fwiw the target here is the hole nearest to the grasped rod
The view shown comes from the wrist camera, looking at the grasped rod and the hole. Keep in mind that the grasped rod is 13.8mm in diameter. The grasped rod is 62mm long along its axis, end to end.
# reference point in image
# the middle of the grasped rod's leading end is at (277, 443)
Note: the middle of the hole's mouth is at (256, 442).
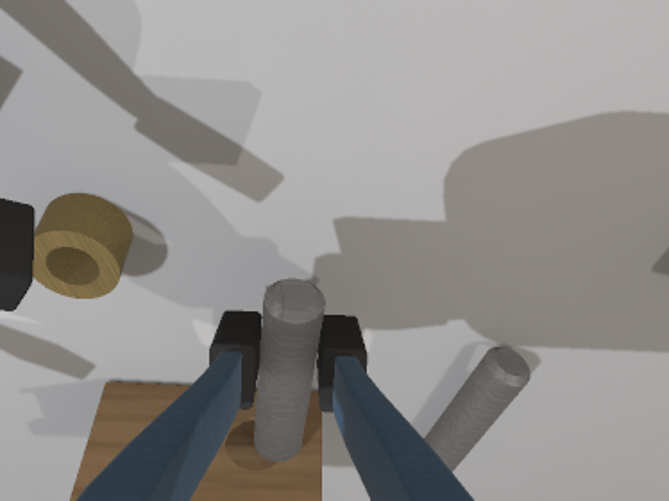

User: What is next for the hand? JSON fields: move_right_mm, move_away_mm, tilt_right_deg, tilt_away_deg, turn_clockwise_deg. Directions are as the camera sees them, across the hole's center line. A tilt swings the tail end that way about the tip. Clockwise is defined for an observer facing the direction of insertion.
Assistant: {"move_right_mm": -6.2, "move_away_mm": 0.4, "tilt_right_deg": -2, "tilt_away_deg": 0, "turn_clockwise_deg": 0}
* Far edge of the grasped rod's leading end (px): (277, 428)
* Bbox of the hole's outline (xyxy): [225, 417, 286, 470]
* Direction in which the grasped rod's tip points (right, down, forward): [-0.11, 0.72, 0.69]
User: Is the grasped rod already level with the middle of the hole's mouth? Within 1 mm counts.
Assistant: Yes
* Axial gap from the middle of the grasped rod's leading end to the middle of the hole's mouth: 0 mm
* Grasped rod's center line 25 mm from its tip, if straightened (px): (280, 392)
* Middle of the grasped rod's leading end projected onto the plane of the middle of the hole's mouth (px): (277, 444)
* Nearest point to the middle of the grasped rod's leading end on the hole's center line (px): (256, 442)
